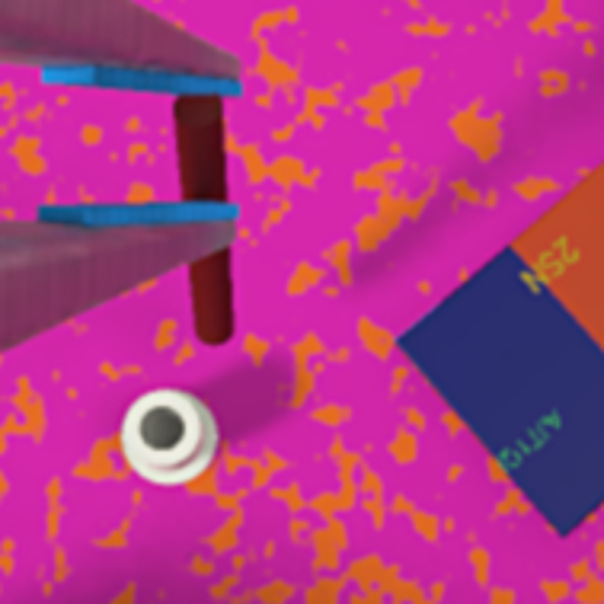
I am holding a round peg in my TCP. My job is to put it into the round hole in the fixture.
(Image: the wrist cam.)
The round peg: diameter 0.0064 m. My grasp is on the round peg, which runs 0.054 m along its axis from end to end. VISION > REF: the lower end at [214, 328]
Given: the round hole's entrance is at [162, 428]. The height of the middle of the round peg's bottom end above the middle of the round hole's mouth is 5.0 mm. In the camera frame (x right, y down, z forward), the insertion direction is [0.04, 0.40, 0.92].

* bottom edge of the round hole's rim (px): [161, 451]
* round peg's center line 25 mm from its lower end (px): [207, 238]
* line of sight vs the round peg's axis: 31°
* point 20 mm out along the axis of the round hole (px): [149, 412]
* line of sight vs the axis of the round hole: 8°
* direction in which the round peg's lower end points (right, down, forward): [0.03, 0.68, 0.73]
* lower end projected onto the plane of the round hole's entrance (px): [216, 334]
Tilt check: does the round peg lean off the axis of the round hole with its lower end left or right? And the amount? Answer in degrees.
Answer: 0°
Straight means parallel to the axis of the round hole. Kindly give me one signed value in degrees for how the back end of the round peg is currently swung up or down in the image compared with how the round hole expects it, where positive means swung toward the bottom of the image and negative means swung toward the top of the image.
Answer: -20°
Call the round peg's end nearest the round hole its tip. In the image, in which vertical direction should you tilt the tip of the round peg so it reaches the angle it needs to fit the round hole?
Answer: Up
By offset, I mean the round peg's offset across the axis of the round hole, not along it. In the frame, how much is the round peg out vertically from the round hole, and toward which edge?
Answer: 15.4 mm, toward the top edge
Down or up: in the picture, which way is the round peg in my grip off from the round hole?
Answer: up
